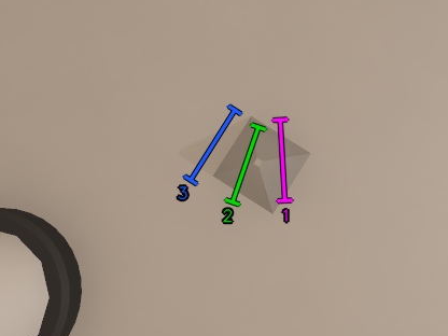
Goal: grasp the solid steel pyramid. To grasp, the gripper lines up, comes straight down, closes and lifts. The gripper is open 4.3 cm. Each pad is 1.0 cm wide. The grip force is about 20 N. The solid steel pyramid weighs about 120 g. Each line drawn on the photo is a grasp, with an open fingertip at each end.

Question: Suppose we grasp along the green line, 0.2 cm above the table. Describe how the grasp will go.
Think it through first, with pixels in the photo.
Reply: Open fingertips: (232, 202) and (258, 127)
Way in: a finger hits the solid steel pyramid at (252, 123).
Answer: A finger hits the solid steel pyramid on the way in.
